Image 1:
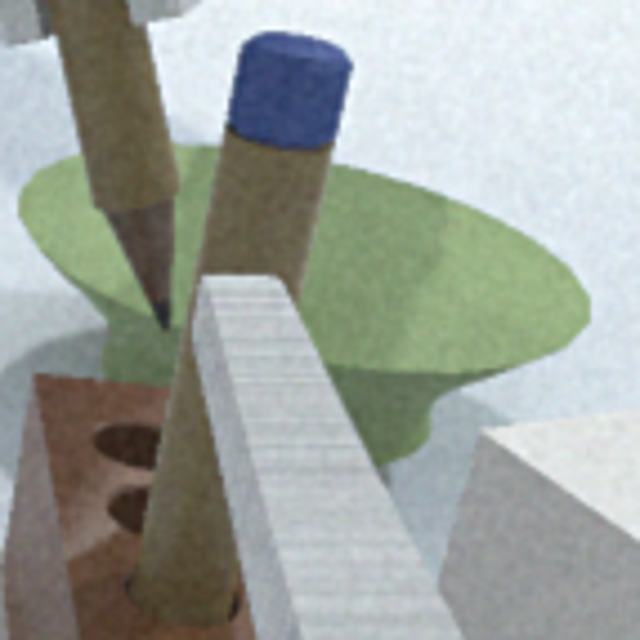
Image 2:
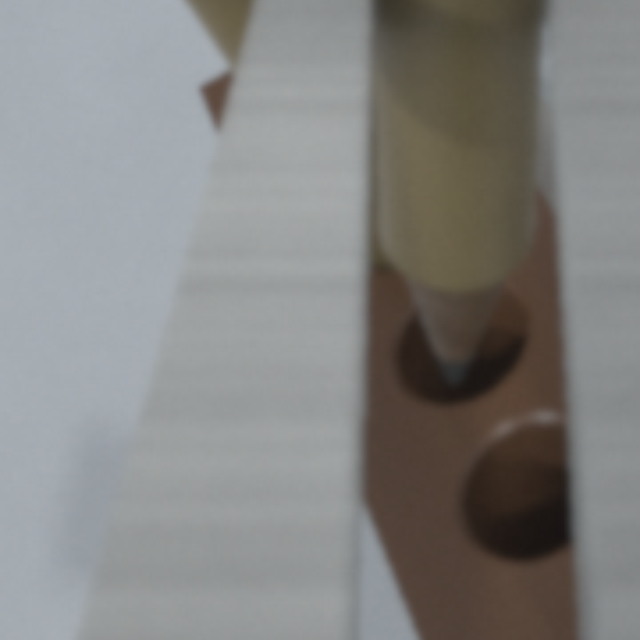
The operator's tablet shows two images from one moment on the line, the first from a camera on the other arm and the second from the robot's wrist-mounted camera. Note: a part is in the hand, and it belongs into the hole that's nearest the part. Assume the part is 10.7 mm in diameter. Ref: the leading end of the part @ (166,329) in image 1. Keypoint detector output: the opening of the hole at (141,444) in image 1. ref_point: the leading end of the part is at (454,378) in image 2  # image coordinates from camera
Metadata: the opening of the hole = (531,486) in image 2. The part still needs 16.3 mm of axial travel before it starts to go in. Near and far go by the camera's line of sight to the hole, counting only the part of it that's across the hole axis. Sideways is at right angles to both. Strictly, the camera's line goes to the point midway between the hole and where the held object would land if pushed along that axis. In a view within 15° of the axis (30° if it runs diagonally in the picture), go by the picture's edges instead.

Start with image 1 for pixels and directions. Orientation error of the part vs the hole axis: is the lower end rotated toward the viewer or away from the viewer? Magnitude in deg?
1 degree toward
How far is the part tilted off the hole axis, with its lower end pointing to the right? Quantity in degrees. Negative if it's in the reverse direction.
21
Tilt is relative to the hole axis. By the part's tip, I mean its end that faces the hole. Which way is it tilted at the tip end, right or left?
right
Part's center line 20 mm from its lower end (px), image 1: (132,177)
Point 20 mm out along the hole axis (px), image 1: (169,301)
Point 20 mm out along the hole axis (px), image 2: (440,350)
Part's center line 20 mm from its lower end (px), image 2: (456,204)
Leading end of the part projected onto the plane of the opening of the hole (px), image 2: (527,487)
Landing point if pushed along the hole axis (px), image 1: (143,444)
